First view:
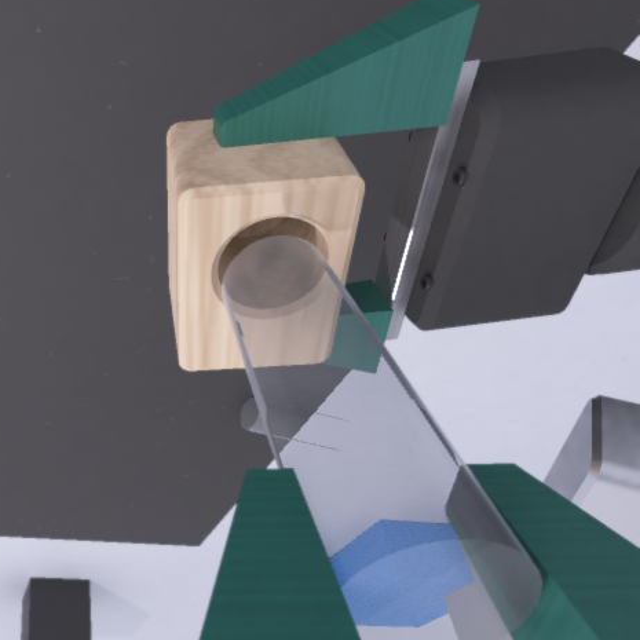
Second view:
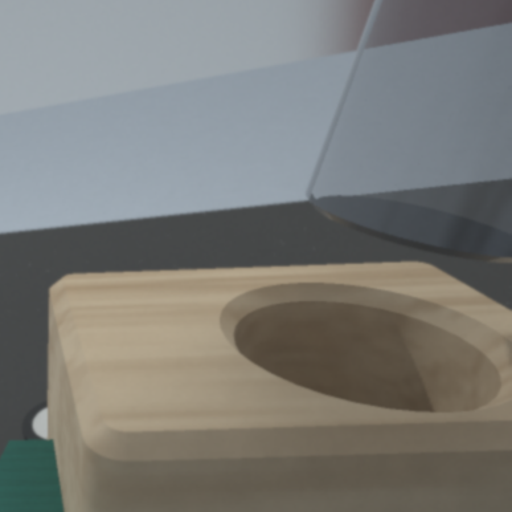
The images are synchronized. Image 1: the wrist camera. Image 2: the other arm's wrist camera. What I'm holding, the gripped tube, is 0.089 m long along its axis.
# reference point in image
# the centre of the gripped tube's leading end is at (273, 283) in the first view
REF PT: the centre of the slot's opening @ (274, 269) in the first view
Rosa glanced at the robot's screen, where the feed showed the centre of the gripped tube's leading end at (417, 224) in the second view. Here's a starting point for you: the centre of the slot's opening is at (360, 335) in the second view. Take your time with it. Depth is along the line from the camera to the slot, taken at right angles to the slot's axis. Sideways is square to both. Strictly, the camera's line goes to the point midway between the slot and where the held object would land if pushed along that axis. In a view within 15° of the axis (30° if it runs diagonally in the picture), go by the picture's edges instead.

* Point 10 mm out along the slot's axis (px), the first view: (281, 292)
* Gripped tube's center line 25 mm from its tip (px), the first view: (300, 337)
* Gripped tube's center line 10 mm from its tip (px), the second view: (459, 135)
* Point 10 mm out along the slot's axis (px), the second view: (383, 257)
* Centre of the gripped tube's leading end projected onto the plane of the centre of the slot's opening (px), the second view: (387, 322)
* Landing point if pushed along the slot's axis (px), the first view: (263, 254)
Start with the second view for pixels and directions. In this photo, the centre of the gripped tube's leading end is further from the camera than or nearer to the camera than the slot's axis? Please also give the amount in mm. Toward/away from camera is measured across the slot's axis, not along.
5 mm further
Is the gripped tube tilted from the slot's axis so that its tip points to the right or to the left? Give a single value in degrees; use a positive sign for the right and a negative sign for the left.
-7
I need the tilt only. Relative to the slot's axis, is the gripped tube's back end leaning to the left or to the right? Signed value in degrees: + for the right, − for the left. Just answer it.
7
